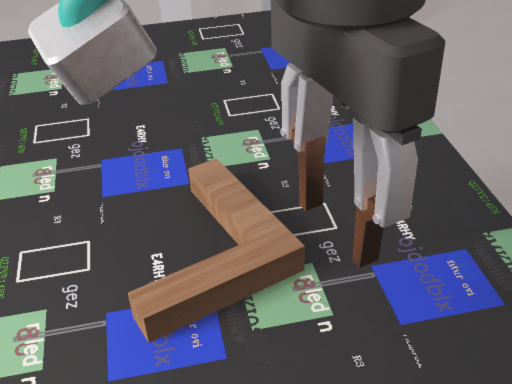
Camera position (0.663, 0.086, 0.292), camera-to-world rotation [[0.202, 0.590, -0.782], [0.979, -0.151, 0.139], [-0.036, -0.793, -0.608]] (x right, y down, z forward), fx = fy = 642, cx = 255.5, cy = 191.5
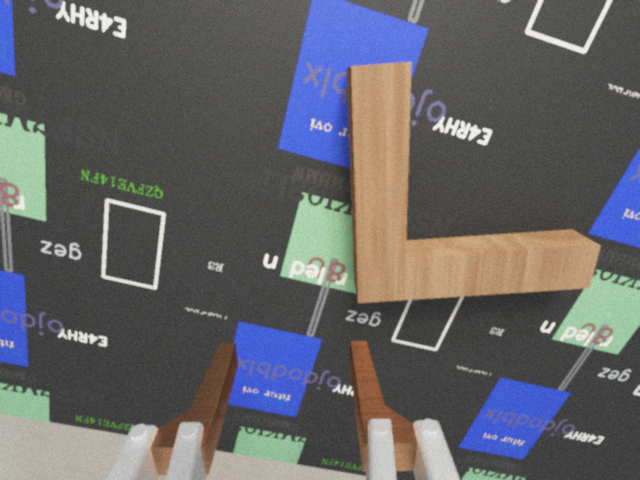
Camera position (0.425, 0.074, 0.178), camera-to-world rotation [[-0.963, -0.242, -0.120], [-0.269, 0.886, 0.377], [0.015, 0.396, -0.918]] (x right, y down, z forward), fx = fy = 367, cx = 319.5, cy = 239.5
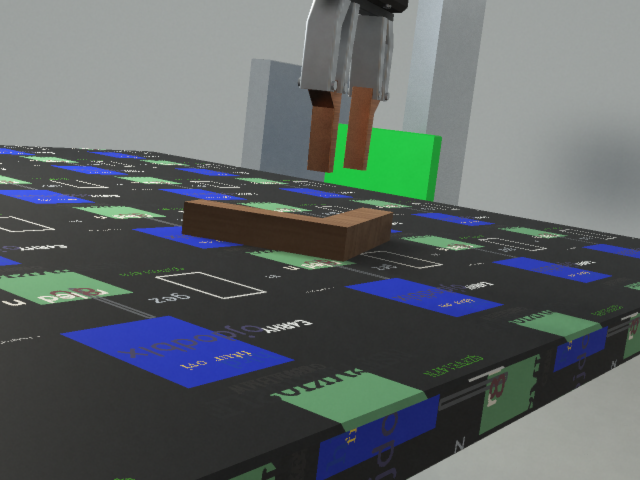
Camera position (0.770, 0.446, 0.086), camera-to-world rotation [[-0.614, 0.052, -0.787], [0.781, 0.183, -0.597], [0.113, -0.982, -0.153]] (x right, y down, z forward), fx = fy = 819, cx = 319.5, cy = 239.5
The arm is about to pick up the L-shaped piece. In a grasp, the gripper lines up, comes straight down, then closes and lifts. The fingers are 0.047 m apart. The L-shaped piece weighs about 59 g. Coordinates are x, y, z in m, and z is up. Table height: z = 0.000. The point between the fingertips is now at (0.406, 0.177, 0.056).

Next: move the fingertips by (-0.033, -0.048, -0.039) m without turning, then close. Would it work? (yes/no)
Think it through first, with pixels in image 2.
Open fingertips: (339, 235) and (437, 233)
Their height above the table: 0.017 m
Way in: clear.
The fingers overlap it by 0.004 m from their tips.
Width at the pads: 0.023 m
Once gripped, the pads press on it head-on.
Weight: about 59 g
Center of mass: (432, 226), 0.026 m horizontally from the middle of where it's gripped
The pads can hold that.
Answer: yes

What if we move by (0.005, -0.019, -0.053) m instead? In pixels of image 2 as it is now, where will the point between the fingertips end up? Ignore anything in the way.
(298, 256)

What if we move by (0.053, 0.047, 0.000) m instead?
(153, 410)

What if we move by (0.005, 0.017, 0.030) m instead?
(265, 444)

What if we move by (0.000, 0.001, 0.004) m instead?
(292, 363)
